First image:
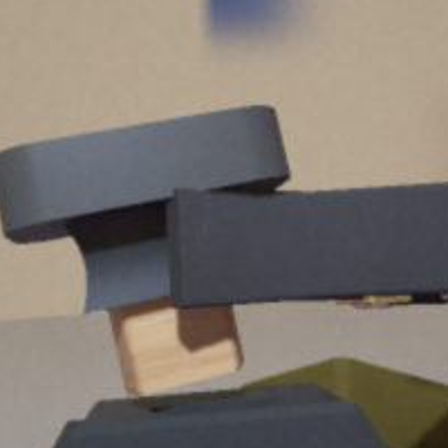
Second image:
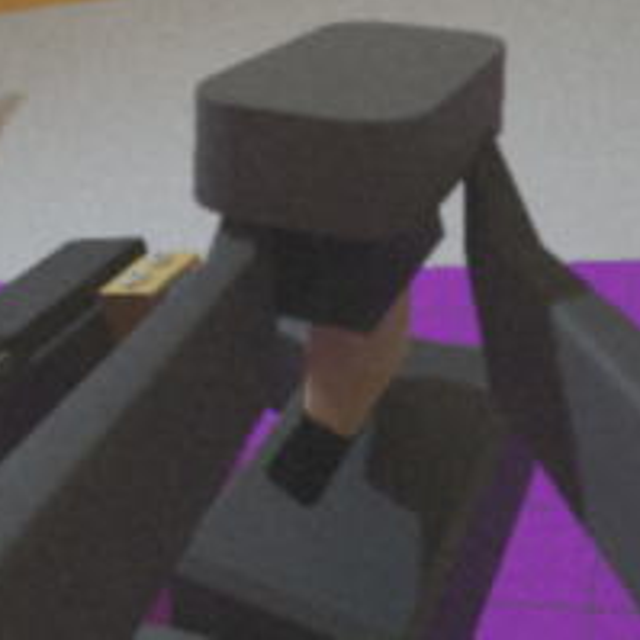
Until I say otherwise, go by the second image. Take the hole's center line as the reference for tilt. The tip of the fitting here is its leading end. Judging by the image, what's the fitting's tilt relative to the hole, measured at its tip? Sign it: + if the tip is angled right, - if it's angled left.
-4°

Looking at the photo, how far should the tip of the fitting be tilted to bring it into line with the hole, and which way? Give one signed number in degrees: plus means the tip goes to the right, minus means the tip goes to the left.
4°

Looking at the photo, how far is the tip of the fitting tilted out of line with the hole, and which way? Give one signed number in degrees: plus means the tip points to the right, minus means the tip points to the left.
-4°

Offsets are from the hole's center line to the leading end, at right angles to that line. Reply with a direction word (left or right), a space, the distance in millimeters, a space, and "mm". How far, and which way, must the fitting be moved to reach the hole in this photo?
left 4.7 mm

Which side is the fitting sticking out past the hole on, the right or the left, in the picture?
right

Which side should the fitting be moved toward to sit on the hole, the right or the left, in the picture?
left

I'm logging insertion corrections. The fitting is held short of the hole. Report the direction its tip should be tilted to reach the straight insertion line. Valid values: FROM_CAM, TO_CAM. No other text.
FROM_CAM

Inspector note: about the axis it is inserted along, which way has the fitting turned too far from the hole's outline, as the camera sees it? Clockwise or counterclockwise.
counterclockwise

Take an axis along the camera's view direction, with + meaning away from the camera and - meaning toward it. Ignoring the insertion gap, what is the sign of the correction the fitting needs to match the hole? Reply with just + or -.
-

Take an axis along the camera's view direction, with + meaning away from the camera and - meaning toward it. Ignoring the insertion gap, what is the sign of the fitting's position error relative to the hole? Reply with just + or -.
+
